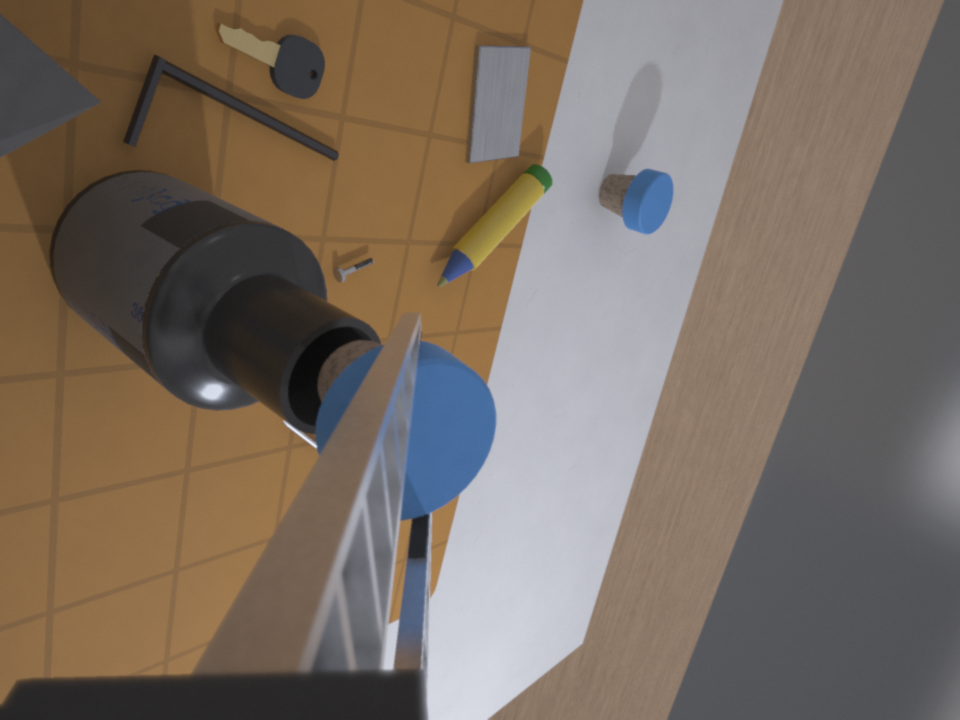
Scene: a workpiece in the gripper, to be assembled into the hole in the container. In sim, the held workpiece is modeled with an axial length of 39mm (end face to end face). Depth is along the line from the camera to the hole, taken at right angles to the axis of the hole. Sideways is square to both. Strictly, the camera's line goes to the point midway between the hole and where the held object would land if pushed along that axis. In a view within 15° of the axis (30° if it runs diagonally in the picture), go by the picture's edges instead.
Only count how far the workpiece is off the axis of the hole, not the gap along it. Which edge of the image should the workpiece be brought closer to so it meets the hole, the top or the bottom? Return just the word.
bottom

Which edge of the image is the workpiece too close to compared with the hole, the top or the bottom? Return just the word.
top

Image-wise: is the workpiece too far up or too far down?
Too far up

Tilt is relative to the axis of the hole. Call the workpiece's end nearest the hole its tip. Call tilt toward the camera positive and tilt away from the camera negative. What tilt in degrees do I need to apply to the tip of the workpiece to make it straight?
+15.7°

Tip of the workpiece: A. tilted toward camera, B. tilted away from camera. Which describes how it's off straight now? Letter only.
B

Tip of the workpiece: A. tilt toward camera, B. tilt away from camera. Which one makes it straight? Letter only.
A

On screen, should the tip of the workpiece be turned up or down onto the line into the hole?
down

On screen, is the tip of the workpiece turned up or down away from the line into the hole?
up

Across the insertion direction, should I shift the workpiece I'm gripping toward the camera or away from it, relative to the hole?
I should shift it away from the camera.
